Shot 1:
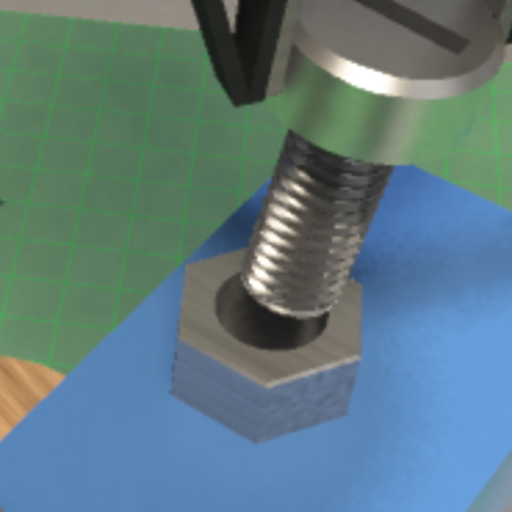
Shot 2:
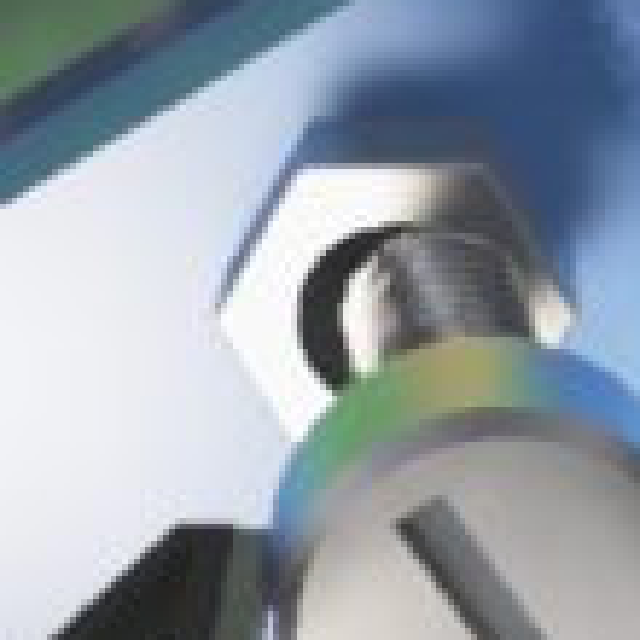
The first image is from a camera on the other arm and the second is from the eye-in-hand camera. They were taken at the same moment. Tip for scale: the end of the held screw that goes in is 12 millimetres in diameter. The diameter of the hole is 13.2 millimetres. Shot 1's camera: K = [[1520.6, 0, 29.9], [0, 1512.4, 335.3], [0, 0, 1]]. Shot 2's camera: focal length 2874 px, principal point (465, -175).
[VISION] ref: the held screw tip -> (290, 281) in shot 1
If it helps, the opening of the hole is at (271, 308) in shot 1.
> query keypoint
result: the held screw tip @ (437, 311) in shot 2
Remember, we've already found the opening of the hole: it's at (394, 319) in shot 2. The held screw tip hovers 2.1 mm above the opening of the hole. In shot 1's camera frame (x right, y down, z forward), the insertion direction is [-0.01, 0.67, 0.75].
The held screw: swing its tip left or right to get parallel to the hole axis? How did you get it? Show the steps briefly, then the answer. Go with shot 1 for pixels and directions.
Tip at (290, 281)
30 mm back along its center line: (366, 82)
If it were straight, that would be at (330, 76)
The difference has a component of 36.6 px right
At about 10.08 px/mm, that's 36.6 / 10.08 = 3.6 mm
Its rear end leans asin(3.6 / 30) = 7° that way, so its tip points left
Answer: Right
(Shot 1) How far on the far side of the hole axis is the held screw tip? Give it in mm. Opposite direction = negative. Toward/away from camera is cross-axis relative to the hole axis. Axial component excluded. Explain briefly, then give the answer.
Shot 1: tip at (290, 281), hole at (271, 308)
Shot 2: tip at (437, 311), hole at (394, 319)
Let g be the gap along the axis, d the offset away from shot 1's camera, and s the offset to the right in shot 1
s ≈ 1.5 mm
In shot 1 it looks 3.4 mm out along the axis: 0.69 g + 0.72 d = 3.4
In shot 2 it looks -0.8 mm out along the axis: 0.35 g - 0.83 d + 0.45 s = -0.8
Solving: g = 2.1 mm, d = 2.7 mm
Answer: 2.7
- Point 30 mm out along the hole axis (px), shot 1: (309, 106)
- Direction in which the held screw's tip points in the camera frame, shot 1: [-0.13, 0.64, 0.75]
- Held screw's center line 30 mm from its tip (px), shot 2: (482, 538)
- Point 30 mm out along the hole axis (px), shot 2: (374, 514)
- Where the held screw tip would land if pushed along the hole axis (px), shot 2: (437, 300)
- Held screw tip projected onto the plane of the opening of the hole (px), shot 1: (287, 294)
